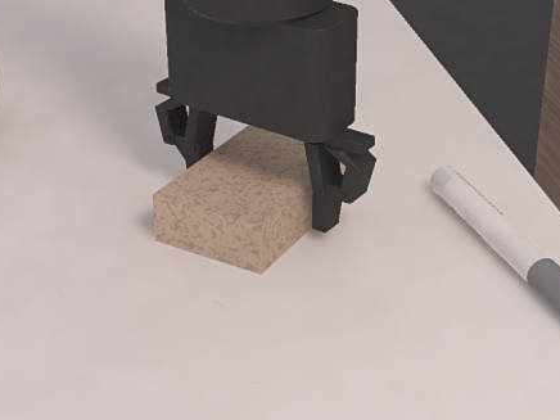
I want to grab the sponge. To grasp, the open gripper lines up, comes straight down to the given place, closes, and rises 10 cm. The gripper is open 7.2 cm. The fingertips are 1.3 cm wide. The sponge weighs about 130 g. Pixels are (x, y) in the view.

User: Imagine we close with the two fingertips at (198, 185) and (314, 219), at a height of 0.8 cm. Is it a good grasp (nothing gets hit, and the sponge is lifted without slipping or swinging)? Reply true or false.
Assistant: true
